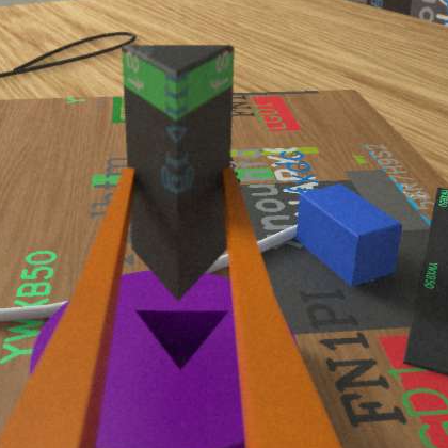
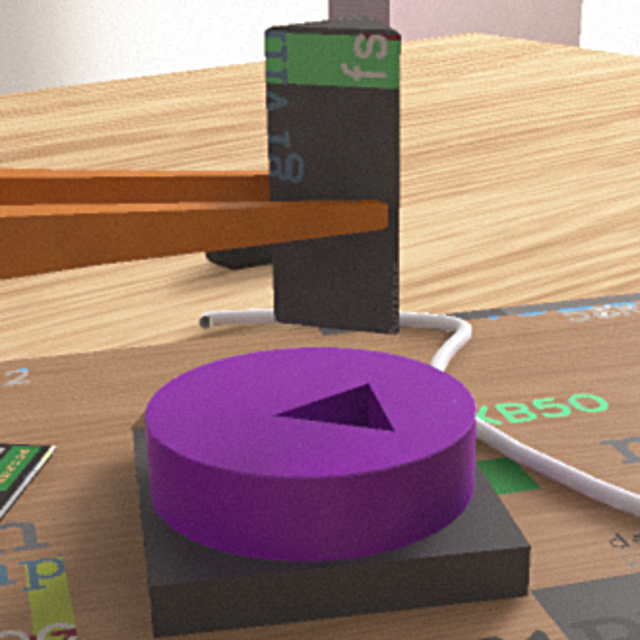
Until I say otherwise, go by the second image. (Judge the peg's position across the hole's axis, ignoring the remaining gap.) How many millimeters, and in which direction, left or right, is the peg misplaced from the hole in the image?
1 mm, right
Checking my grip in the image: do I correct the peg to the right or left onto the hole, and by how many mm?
Left, 1 mm
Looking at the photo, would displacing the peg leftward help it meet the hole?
Yes
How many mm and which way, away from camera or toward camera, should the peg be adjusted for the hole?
1 mm toward the camera.
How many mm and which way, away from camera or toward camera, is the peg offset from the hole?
1 mm away from the camera.
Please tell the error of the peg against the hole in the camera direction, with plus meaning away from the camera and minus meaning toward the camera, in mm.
+1 mm
